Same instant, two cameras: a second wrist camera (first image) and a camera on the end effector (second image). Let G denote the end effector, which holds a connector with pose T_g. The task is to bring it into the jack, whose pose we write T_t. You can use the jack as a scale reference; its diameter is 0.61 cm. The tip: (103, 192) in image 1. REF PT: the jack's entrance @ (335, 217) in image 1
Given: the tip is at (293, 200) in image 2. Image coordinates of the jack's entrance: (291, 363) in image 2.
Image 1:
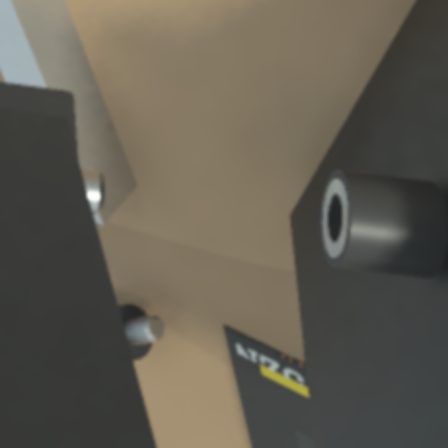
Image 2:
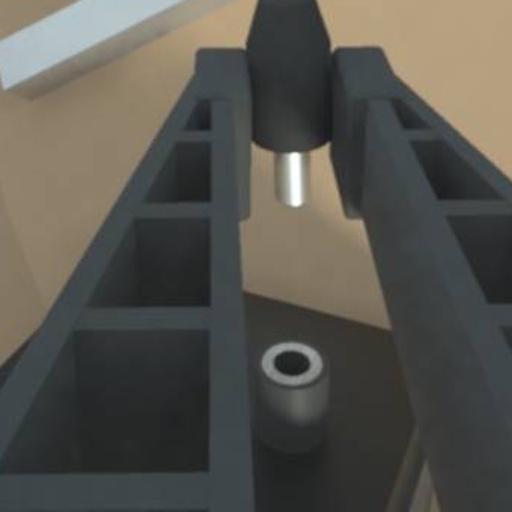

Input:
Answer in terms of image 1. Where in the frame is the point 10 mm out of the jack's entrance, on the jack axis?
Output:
(257, 208)
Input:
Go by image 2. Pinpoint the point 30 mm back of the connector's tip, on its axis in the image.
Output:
(287, 11)
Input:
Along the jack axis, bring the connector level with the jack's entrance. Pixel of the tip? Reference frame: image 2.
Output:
(292, 366)
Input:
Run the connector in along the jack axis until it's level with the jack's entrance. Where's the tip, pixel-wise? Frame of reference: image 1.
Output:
(336, 221)
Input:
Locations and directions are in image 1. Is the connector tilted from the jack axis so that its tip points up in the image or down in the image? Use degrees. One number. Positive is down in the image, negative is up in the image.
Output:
-2
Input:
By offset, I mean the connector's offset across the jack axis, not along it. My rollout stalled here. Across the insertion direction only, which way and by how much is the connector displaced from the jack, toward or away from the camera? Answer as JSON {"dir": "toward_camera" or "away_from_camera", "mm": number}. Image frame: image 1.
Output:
{"dir": "toward_camera", "mm": 0.6}
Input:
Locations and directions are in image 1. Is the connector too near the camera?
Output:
Yes
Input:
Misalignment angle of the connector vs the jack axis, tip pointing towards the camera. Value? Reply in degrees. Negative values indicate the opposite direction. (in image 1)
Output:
1
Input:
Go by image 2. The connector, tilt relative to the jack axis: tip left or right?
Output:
right
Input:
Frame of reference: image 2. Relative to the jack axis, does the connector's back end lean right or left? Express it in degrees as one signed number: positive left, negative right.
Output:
2
